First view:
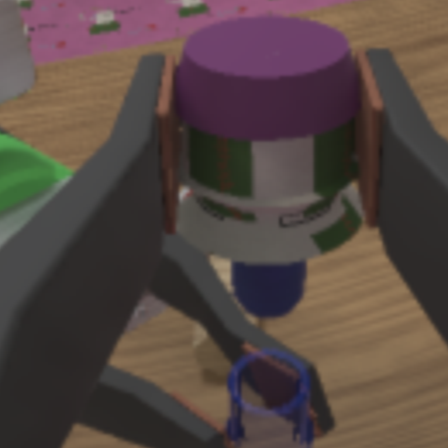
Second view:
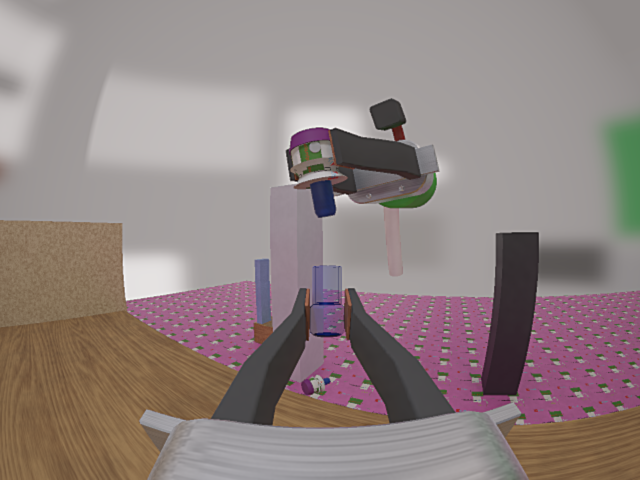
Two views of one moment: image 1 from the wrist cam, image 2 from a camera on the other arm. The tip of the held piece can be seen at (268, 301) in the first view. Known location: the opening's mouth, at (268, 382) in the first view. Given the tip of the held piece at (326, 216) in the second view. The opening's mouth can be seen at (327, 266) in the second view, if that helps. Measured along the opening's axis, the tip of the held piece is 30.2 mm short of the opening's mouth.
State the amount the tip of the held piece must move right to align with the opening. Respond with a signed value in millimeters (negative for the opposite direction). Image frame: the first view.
-0.1
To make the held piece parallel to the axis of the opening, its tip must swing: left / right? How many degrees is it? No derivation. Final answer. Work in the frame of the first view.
0.0°
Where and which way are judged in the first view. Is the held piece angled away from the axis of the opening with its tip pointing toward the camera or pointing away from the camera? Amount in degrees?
toward, 16.1°
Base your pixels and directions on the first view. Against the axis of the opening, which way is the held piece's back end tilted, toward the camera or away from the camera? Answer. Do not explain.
away
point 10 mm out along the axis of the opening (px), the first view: (268, 357)
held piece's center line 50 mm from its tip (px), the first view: (266, 58)
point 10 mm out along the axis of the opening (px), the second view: (327, 249)
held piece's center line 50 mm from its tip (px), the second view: (312, 139)
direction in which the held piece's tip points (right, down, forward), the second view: [0.18, 0.98, 0.04]
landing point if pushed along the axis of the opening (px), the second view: (326, 266)
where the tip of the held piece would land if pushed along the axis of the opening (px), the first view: (269, 381)
